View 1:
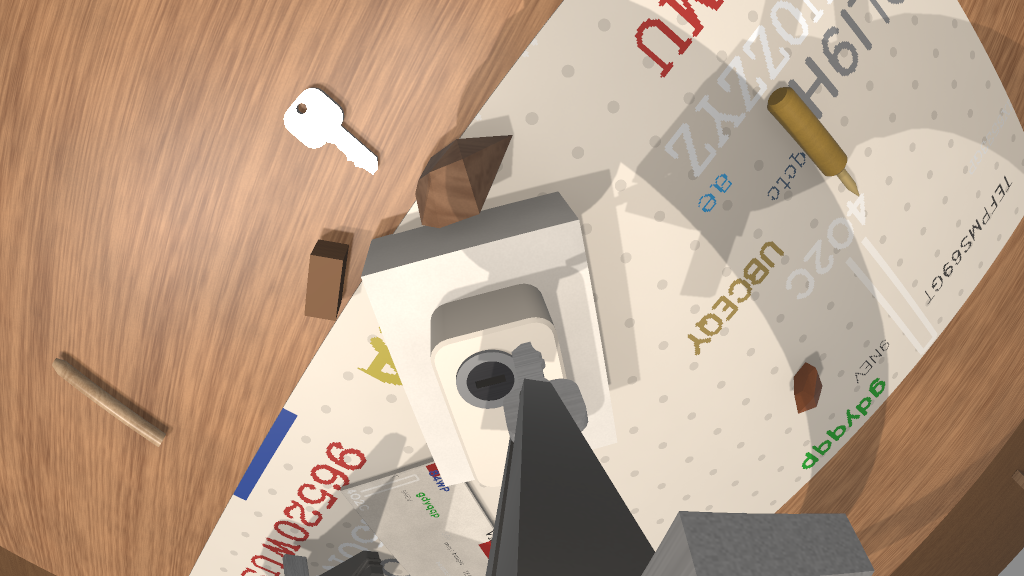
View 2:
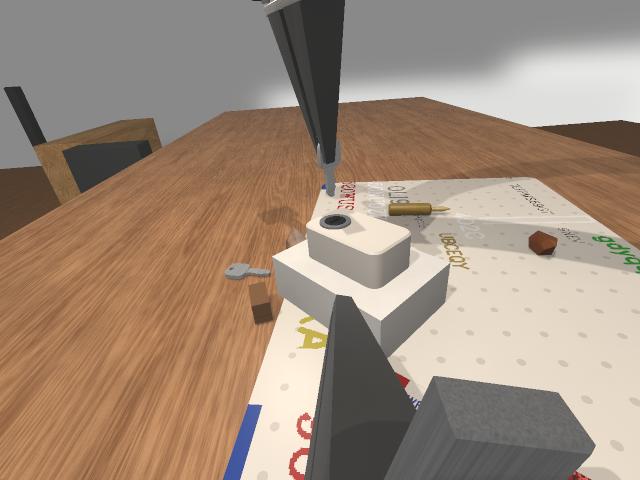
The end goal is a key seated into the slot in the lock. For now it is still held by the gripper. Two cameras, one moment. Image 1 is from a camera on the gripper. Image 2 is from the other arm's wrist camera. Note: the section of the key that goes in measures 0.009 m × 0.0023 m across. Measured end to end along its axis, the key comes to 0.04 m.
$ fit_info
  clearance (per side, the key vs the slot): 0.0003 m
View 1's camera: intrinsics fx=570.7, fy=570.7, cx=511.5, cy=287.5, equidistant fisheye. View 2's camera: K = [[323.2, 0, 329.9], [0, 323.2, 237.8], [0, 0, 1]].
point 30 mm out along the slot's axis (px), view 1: [501, 444]
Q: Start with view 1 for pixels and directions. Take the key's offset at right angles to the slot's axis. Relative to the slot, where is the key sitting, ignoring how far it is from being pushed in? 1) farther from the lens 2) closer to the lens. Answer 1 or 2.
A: 2
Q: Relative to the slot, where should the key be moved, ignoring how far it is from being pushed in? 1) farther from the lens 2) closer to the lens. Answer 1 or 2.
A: 1
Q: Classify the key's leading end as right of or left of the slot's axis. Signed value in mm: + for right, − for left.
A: 12.6
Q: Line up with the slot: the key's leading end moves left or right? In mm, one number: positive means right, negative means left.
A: -12.6
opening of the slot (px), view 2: [335, 220]
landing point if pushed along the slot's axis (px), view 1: [521, 328]
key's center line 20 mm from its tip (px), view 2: [330, 168]
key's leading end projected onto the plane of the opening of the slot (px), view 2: [332, 208]
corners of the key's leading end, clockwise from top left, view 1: [520, 343], [530, 341], [531, 348], [522, 350]
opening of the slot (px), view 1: [490, 381]
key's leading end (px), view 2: [332, 195]
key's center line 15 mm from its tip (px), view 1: [534, 375]
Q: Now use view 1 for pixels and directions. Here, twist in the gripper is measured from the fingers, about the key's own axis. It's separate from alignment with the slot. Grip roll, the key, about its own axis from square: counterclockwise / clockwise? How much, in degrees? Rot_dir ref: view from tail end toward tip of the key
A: counterclockwise, 22.0 degrees
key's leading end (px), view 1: [526, 346]
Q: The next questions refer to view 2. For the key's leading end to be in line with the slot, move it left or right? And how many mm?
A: right, 1.0 mm
